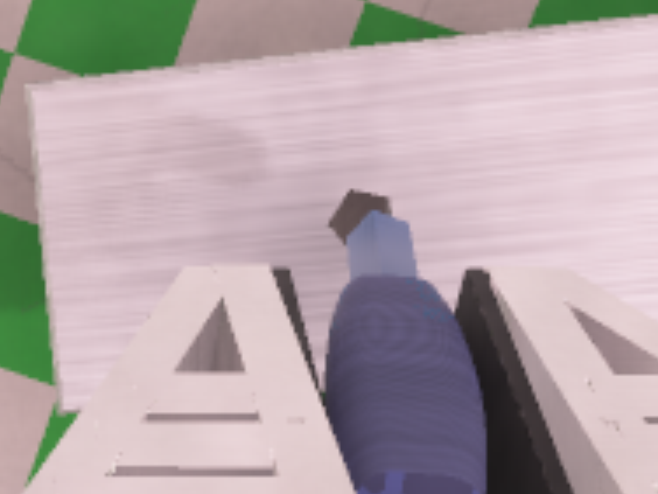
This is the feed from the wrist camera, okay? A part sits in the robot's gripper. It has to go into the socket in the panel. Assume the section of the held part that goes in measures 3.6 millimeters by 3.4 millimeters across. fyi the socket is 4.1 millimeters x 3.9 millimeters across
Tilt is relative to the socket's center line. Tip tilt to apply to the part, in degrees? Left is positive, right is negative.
+3°
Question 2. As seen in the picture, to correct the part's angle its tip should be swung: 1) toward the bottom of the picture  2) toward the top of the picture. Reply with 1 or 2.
1
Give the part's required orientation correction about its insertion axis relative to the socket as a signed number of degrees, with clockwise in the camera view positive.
-9°
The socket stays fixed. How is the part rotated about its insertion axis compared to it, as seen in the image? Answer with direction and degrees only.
clockwise 9 degrees
